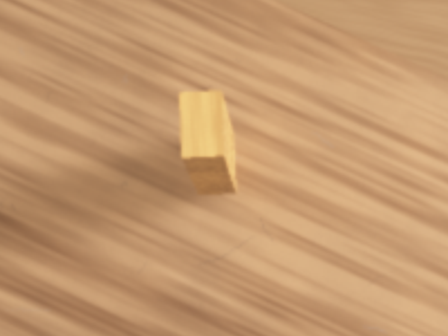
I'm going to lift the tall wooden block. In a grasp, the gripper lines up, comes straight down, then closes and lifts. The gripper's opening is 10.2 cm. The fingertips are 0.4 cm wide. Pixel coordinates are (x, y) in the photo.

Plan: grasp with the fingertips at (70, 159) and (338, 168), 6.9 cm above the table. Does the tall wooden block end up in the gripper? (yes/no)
yes
